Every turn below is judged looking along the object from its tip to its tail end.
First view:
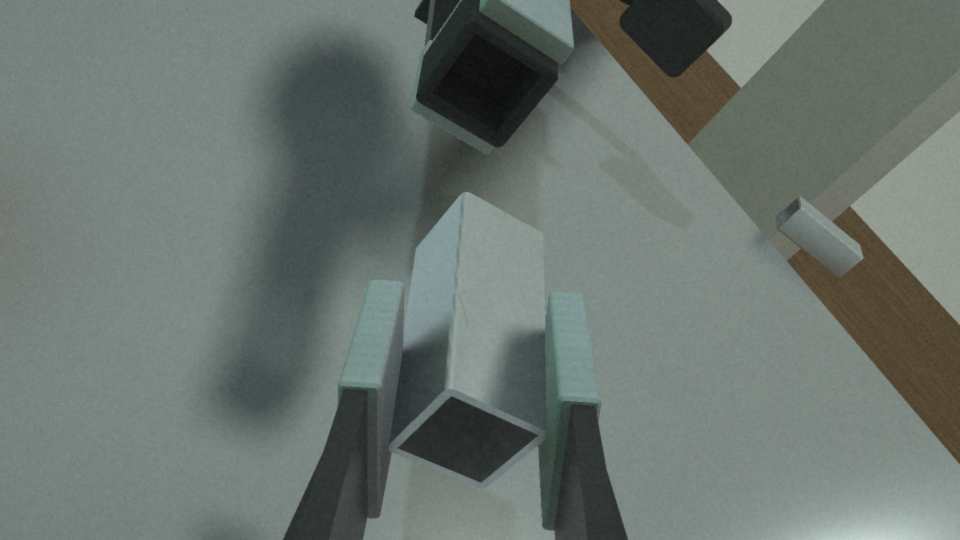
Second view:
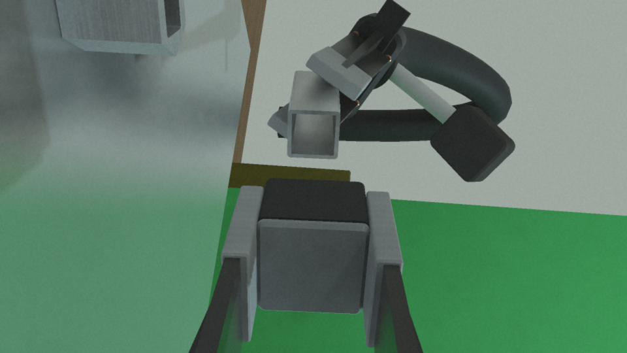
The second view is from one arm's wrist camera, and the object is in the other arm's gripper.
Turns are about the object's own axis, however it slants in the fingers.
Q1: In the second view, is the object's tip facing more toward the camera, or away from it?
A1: Toward
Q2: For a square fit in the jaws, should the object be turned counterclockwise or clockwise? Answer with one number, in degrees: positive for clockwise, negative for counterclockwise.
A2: 31
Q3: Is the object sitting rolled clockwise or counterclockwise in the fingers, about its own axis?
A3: Counterclockwise
